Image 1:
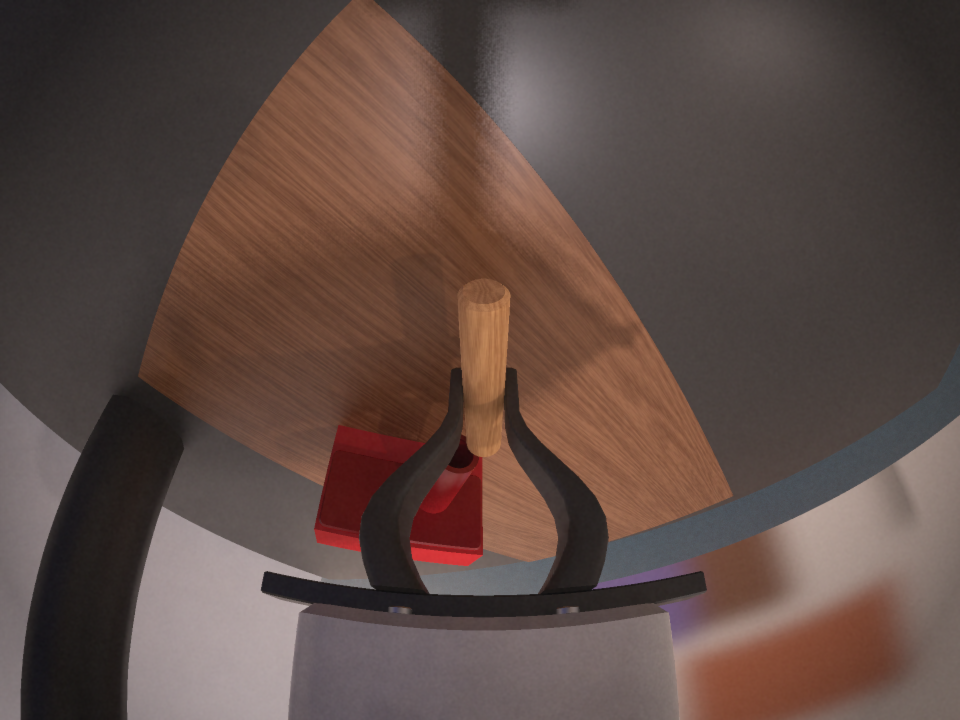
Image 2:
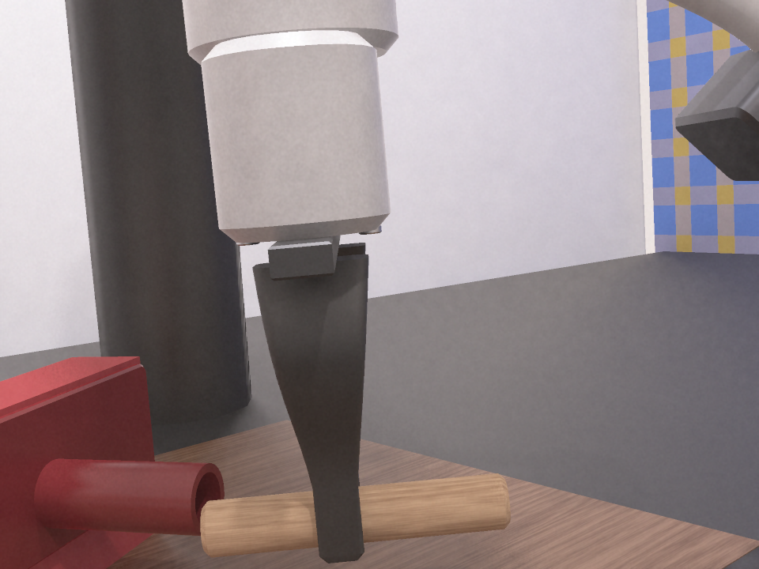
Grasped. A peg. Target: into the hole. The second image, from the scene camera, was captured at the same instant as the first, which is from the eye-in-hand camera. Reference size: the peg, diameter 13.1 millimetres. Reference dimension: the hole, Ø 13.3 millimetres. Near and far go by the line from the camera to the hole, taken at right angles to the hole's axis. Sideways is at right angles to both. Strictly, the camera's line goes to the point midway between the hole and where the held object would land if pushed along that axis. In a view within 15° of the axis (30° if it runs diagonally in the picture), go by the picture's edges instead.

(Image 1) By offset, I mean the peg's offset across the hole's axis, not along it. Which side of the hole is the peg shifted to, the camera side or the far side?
The far side, 8 mm.
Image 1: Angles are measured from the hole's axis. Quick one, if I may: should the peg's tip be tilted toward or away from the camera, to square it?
Toward
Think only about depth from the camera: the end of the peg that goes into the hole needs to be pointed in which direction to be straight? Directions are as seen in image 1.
Toward the camera
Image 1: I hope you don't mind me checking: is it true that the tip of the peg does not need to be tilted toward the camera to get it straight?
No
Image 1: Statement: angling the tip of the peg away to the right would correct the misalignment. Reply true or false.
false
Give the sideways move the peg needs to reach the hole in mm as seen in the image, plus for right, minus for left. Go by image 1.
-7 mm
